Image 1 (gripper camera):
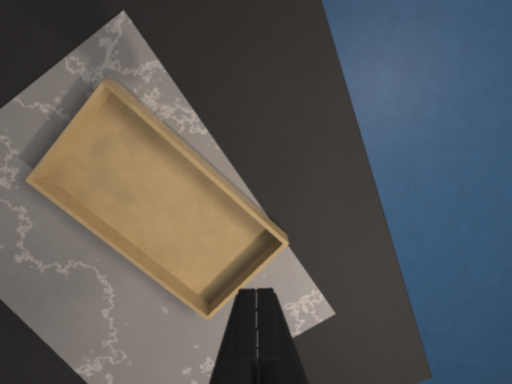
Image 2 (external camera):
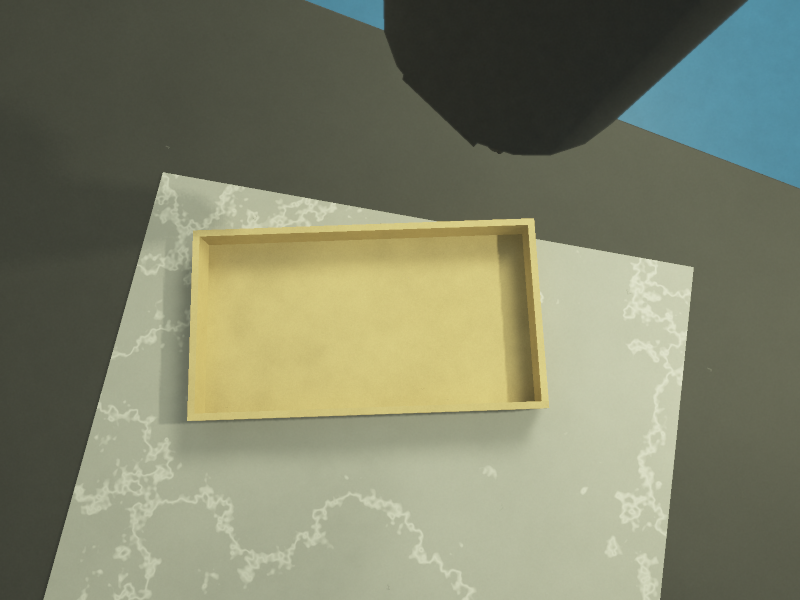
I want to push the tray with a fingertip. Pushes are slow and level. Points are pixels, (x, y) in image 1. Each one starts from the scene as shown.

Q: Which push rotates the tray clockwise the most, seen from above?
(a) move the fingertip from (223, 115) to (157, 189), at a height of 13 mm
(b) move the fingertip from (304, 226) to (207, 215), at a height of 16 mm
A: (b)
